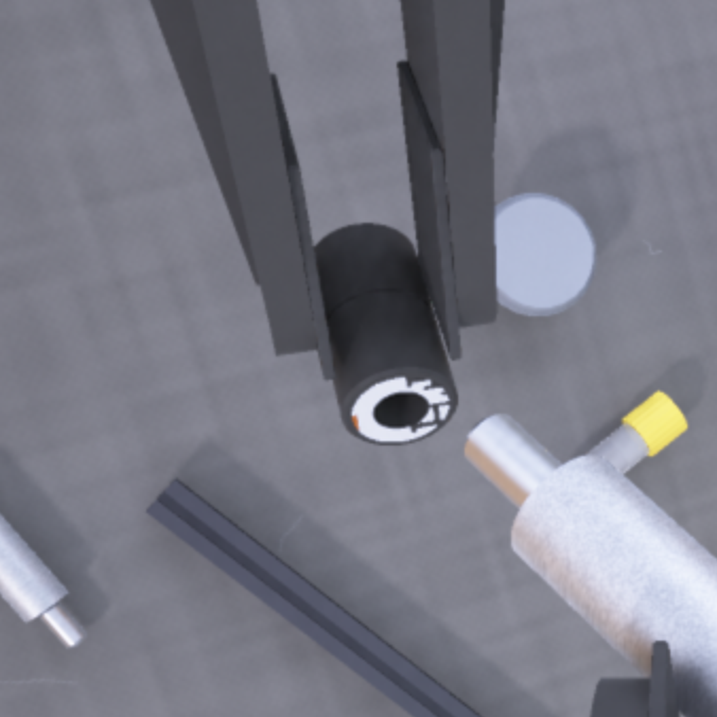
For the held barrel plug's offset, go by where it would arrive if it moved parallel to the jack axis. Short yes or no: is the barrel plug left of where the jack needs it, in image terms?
No

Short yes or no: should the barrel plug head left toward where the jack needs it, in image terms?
Yes

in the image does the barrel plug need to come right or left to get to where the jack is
left

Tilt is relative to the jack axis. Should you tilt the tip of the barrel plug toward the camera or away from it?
away

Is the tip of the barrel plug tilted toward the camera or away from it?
toward

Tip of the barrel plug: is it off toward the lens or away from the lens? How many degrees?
Toward the lens, 2°

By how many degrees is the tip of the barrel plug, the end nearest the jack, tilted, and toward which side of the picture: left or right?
25° to the left

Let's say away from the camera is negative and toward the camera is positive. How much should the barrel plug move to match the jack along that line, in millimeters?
-20.5 mm

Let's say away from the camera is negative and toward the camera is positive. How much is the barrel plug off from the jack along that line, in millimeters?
+20.5 mm
